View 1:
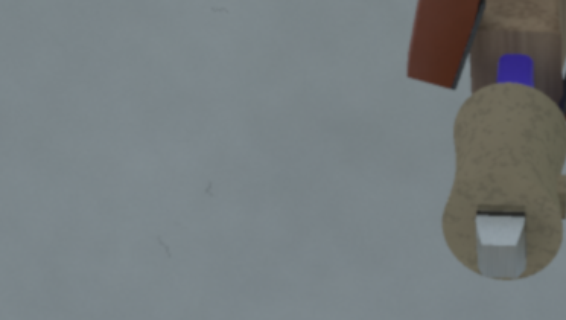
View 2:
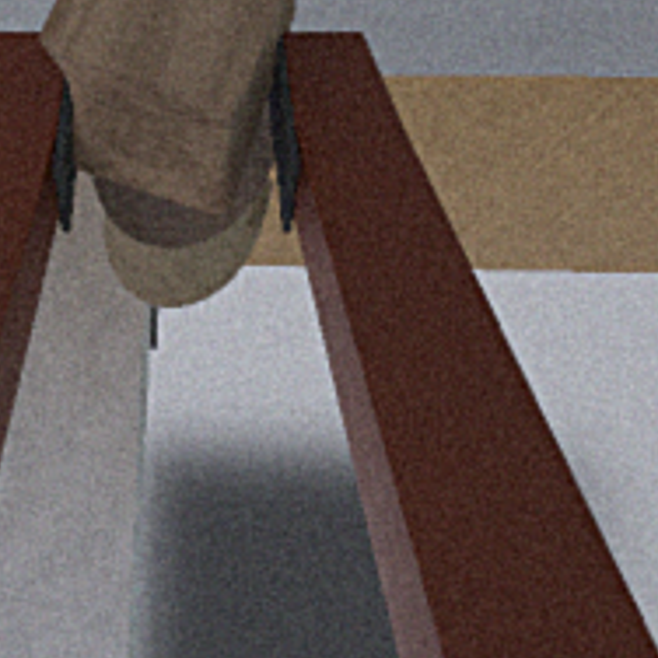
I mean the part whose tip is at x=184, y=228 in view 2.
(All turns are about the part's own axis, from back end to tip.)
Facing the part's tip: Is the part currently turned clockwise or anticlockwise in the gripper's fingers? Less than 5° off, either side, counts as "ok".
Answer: Anticlockwise
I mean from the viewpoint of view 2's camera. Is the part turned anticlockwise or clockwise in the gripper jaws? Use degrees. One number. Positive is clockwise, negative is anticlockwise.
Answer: 19
